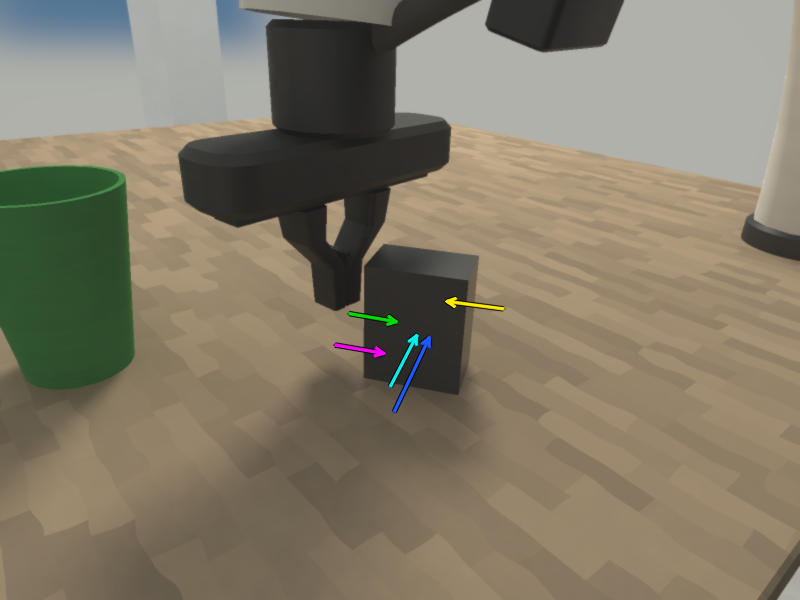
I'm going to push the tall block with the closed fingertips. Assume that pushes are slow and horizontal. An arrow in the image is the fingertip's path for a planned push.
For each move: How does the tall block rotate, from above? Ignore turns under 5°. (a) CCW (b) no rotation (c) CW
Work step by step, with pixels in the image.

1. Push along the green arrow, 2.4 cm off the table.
Center of mass: (420, 318)
Path: (349, 313) to (396, 321)
Looking along the push, its line passes 0.7 cm left of the center of mass.
Pushing on the left turns it clockwise.
Answer: c
